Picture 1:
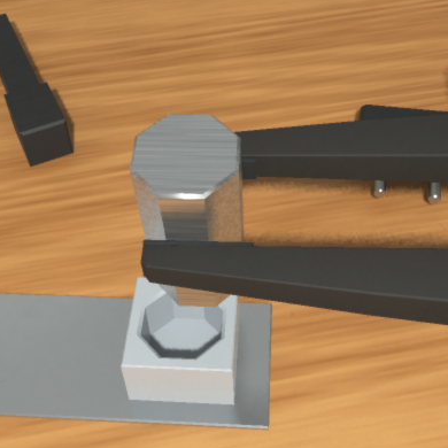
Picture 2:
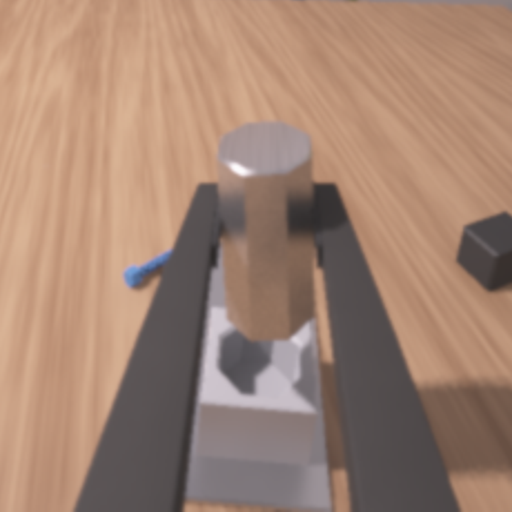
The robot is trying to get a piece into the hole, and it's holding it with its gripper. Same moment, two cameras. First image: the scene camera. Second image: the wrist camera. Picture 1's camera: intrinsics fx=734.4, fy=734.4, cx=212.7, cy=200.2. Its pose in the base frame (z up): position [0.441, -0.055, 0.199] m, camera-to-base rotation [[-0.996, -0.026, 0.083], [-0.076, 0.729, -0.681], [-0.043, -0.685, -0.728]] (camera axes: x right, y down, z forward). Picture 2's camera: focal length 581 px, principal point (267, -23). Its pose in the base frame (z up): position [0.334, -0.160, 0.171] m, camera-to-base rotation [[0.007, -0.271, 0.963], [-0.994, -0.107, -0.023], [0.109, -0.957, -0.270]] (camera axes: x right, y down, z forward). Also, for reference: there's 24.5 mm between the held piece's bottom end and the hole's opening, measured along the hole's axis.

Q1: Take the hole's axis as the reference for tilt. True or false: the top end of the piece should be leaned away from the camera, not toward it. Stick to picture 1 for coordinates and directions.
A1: True
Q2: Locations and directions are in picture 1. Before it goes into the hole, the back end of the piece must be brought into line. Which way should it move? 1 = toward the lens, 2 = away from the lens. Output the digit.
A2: 2
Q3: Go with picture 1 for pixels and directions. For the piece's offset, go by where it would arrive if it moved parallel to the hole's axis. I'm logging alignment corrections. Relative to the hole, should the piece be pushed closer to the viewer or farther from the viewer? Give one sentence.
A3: It should be pushed farther from the viewer.
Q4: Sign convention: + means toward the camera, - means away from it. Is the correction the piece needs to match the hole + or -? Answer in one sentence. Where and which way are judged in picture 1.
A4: The correction is -.
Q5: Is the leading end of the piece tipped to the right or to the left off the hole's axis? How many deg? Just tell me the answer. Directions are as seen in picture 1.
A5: 1.4 deg right
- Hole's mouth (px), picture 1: (182, 320)
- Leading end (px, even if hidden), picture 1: (200, 268)
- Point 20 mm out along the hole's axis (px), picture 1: (176, 278)
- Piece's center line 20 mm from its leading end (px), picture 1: (195, 227)
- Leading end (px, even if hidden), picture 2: (270, 305)
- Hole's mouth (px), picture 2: (260, 354)
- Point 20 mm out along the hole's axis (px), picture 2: (267, 298)
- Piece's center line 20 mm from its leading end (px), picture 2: (268, 242)
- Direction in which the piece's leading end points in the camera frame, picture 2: [0.03, 0.96, 0.27]
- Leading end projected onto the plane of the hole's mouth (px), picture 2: (260, 376)
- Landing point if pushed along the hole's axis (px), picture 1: (205, 321)
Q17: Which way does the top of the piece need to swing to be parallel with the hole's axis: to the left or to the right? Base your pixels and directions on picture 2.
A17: Right
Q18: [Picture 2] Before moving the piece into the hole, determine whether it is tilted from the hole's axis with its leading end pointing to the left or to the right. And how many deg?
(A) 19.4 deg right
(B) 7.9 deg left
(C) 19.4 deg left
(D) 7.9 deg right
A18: D
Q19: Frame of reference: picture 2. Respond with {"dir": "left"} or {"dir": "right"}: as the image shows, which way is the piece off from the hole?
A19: {"dir": "right"}
